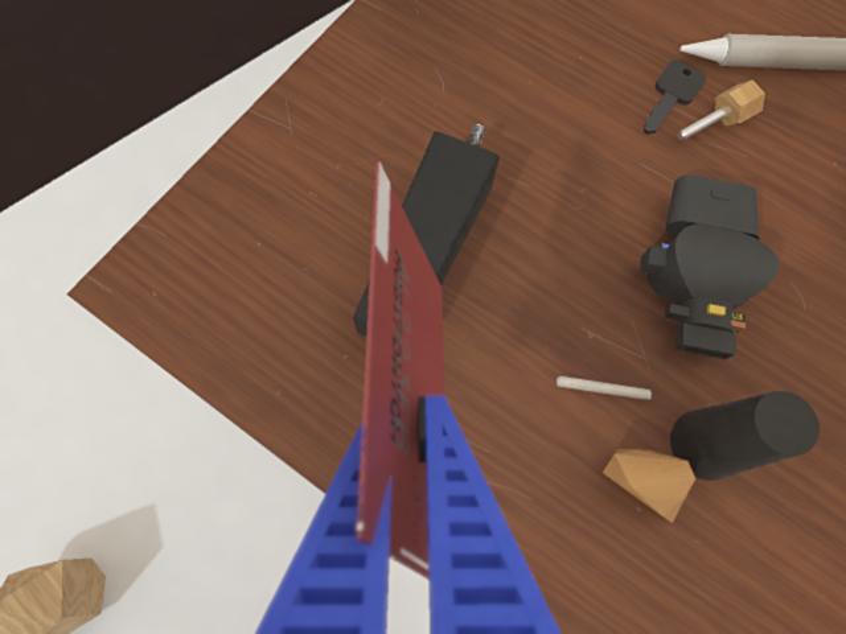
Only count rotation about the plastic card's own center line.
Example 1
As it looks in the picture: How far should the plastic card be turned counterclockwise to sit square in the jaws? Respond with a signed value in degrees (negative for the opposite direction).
-18.5

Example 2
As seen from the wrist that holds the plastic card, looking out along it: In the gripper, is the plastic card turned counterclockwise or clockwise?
Counterclockwise

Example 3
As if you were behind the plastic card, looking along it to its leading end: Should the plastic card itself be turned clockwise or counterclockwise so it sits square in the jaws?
Clockwise
